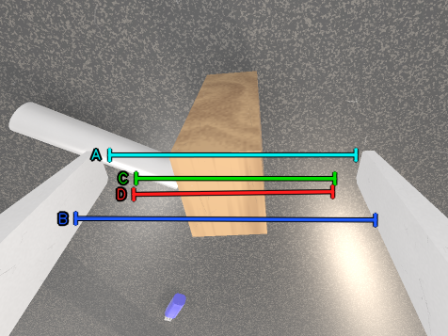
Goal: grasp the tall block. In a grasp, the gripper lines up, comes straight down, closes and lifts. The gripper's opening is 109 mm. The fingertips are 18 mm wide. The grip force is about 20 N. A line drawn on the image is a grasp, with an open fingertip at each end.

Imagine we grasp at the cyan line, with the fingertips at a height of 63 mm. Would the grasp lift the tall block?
Yes.
